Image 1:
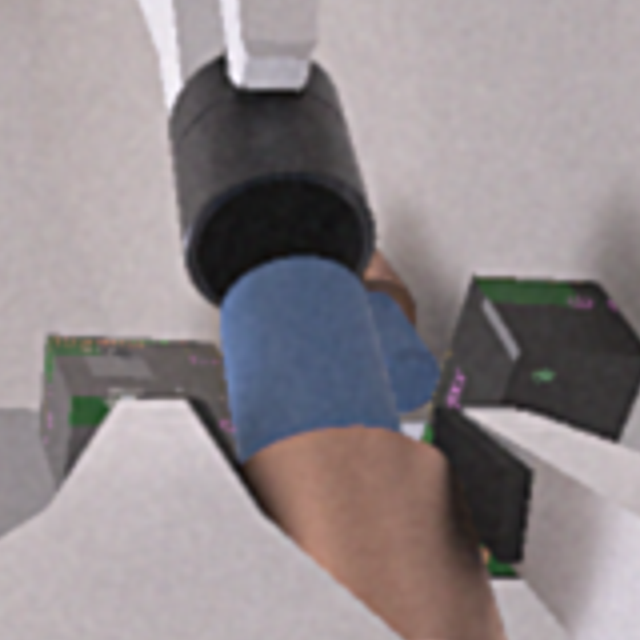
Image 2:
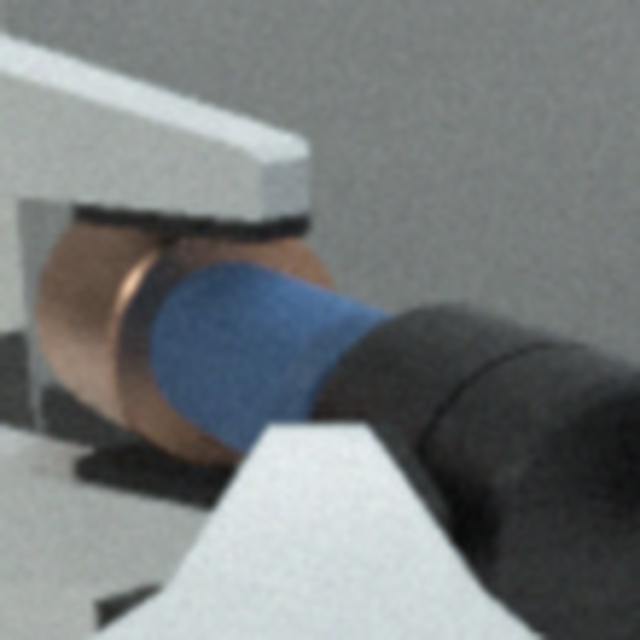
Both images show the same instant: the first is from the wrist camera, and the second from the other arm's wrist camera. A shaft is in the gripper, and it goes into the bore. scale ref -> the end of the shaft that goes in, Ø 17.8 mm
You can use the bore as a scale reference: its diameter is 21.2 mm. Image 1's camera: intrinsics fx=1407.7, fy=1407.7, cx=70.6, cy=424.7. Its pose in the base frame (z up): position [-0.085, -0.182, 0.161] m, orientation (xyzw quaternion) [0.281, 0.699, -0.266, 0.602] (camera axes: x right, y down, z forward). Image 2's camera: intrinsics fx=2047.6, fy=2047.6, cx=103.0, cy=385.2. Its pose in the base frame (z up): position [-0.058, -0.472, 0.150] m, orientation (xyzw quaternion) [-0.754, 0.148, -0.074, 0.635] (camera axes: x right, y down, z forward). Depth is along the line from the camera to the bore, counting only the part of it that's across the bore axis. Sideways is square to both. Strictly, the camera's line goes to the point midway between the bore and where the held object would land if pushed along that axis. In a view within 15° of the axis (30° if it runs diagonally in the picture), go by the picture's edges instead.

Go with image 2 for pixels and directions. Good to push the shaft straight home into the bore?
Yes. It's lined up and straight, so slide it straight in.

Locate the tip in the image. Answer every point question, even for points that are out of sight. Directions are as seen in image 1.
x=291, y=306

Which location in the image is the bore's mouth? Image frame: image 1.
x=280, y=249

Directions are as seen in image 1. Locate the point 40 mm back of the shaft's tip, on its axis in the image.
x=343, y=562

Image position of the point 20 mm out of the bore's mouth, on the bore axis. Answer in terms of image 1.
x=301, y=355

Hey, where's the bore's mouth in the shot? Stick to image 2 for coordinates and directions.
x=434, y=446

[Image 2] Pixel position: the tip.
x=374, y=416

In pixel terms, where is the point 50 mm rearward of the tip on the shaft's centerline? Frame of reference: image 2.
x=174, y=318

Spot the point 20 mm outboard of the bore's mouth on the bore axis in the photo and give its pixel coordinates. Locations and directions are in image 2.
x=332, y=396

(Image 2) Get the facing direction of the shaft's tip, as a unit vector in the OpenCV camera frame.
[0.32, 0.20, -0.92]

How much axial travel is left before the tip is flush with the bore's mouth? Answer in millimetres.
11 mm

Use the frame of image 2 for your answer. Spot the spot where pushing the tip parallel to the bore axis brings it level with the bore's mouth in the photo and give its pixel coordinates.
x=434, y=446

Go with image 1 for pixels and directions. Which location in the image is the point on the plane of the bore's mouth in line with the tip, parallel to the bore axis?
x=280, y=249
